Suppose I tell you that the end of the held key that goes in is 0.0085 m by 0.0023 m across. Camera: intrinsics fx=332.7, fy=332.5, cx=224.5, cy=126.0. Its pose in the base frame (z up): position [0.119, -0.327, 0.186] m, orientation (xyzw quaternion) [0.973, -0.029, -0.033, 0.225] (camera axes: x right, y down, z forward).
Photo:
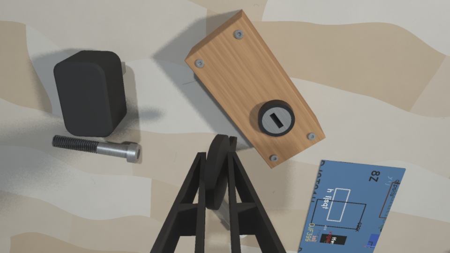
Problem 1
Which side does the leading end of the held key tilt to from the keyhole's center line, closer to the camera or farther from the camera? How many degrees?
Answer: 7° farther
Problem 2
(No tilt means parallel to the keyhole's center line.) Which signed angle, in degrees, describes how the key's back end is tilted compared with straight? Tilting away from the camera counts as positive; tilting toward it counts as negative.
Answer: -7°
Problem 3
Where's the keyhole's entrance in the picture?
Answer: (276, 120)
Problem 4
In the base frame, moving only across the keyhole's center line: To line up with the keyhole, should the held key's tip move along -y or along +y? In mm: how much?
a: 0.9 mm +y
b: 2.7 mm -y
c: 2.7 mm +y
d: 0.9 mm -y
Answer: d
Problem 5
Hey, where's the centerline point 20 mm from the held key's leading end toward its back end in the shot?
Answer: (224, 158)
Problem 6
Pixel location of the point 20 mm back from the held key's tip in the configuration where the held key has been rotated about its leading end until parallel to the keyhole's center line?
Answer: (233, 163)
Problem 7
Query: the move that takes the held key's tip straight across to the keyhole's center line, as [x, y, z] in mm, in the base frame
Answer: [20.6, -0.9, 0.0]
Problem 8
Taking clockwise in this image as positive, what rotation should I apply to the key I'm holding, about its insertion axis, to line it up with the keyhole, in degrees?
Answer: -37°
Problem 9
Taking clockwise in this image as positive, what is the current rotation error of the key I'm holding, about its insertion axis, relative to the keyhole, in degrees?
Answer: +37°
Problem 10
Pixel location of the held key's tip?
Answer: (234, 139)
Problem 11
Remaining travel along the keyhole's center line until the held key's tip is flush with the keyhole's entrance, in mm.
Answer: 19.8 mm
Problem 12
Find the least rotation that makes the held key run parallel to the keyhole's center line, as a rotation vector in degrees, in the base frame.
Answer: [6, 9, 0]
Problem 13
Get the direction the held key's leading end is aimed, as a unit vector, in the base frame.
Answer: [0.16, -0.11, -0.98]
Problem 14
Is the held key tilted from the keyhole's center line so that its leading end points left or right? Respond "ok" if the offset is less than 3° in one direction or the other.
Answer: Right
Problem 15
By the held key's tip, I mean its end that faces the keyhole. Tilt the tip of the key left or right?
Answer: Left
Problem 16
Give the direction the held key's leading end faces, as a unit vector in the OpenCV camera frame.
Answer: [0.22, -0.34, 0.92]
